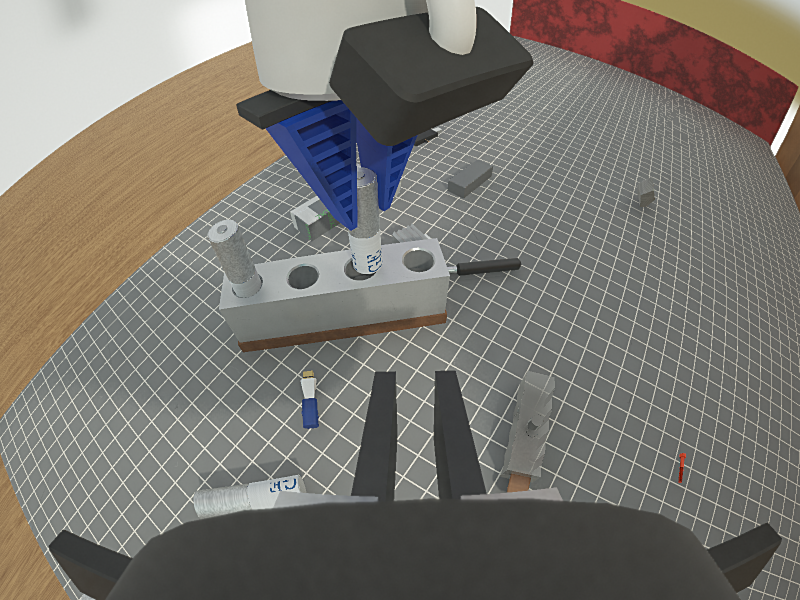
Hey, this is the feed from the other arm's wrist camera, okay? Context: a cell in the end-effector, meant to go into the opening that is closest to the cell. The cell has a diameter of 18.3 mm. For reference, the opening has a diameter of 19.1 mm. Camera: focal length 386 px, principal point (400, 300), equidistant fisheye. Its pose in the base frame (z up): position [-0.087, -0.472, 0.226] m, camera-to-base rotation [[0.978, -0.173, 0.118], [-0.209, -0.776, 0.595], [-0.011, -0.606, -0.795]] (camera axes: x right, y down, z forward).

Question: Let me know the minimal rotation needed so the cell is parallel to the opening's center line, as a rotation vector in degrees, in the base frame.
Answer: [0, 0, 0]

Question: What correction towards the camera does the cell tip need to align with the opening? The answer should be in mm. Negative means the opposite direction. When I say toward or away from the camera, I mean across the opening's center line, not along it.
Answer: 2.5

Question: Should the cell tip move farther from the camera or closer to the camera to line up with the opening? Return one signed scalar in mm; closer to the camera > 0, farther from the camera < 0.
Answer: 2.5

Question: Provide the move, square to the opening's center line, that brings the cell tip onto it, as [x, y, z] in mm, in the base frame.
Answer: [-4.8, -2.2, 0.0]

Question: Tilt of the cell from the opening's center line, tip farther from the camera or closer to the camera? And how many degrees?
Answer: 0 degrees

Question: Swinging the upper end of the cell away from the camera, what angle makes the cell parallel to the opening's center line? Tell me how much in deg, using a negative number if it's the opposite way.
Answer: 0

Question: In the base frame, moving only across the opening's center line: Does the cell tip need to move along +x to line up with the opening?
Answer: no

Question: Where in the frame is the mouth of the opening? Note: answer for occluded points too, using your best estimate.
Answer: (360, 267)

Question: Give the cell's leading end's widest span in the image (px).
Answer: 29 px

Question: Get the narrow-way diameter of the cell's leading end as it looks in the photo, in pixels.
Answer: 21 px

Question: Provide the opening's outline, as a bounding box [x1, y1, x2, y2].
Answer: [345, 256, 376, 279]

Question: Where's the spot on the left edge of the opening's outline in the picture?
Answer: (345, 269)

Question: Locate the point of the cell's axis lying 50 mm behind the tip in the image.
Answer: (361, 199)

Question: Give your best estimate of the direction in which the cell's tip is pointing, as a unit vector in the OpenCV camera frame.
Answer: [0.01, 0.61, 0.80]

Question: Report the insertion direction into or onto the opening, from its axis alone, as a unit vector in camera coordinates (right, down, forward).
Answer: [0.01, 0.61, 0.80]

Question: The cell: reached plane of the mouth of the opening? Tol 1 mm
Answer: yes

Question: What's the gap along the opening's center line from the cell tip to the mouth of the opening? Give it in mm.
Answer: 0.1 mm

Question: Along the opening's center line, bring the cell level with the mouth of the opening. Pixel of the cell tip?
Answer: (367, 263)

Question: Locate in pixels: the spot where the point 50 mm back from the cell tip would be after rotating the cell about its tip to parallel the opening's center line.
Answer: (361, 199)
